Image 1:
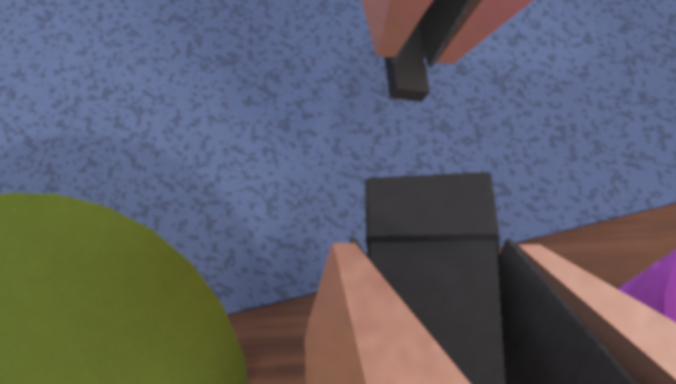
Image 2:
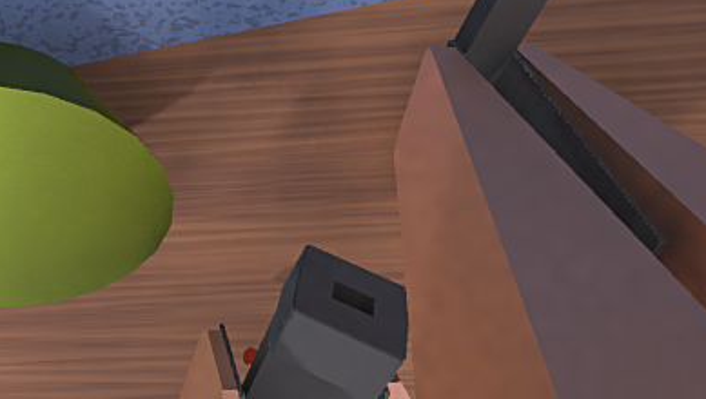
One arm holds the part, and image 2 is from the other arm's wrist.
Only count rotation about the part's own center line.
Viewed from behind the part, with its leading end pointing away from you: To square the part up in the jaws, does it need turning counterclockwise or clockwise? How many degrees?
clockwise, 24°
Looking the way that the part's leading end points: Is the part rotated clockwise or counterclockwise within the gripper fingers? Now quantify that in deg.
counterclockwise, 24°
